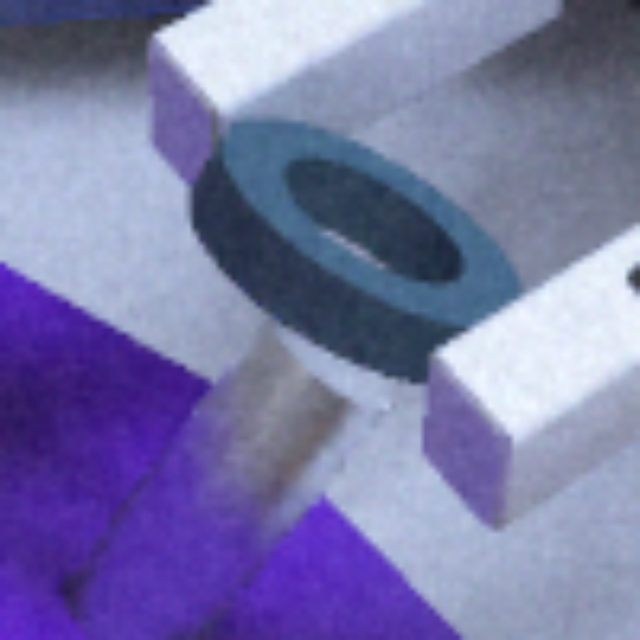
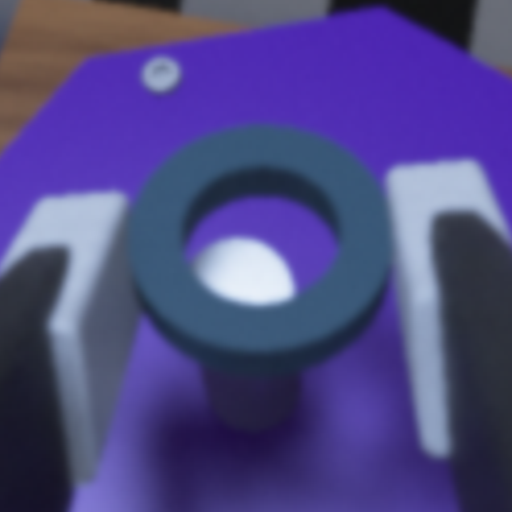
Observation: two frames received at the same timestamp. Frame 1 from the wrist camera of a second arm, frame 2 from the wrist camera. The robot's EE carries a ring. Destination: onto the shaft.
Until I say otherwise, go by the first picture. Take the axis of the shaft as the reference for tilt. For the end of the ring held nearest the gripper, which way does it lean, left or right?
left
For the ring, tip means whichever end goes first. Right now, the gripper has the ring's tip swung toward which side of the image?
Right
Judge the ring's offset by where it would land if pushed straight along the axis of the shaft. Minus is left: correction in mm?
3.0 mm
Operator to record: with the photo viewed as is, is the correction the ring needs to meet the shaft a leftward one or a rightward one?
Rightward
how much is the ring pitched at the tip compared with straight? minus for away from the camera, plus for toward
-5°
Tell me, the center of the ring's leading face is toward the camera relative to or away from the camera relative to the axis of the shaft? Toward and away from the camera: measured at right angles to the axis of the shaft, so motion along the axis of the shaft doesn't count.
away
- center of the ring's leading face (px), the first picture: (337, 279)
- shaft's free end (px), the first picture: (331, 357)
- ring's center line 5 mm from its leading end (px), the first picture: (372, 222)
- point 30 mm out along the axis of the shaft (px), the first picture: (592, 27)
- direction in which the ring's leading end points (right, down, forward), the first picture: [-0.52, 0.80, 0.29]
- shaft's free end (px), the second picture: (234, 291)
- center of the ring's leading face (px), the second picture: (262, 261)
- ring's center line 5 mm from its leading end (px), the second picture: (261, 232)
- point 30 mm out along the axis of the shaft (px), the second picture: (202, 139)
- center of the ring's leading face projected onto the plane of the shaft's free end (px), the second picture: (265, 281)
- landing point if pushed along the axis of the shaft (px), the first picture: (299, 328)
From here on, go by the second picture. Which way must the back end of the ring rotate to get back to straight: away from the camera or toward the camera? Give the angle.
Toward the camera, 7°
